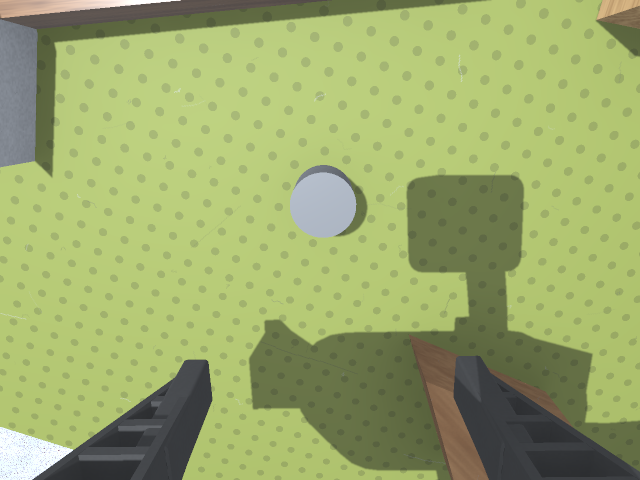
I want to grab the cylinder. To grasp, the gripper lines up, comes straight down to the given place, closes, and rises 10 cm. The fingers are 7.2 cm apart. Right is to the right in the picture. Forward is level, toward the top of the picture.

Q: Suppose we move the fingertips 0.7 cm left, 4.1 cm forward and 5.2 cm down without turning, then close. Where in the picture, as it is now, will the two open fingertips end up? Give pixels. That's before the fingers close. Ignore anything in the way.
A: (219, 207) and (408, 203)

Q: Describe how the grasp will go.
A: It's held firmly, and lifts cleanly.

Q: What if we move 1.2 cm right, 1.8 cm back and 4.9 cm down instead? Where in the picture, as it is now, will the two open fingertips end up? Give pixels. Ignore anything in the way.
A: (273, 349) and (447, 347)

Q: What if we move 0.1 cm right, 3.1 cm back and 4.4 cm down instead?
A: (245, 382) and (420, 380)
